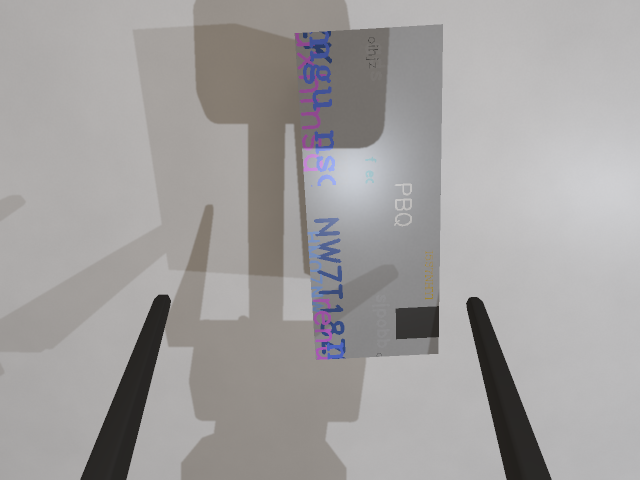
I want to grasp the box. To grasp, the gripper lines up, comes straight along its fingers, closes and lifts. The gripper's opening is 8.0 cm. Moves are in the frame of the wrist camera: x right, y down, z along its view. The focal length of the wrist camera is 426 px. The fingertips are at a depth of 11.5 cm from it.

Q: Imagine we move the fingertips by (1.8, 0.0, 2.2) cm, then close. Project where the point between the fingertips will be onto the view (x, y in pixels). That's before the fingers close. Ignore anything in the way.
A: (373, 288)

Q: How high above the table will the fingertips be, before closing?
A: 7.8 cm

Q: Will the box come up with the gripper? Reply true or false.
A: true

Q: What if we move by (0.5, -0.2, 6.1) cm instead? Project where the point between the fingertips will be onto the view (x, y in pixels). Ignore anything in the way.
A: (332, 272)
